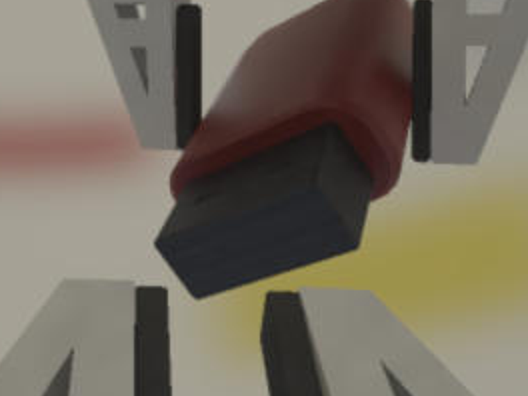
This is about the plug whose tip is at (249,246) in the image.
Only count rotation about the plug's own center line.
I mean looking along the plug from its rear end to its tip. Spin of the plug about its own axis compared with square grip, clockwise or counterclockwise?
Clockwise
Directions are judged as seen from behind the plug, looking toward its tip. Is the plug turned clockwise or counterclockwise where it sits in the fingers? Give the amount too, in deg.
Clockwise, 28°
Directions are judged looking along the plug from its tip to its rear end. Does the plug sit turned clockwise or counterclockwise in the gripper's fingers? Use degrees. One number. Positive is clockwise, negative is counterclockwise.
-28
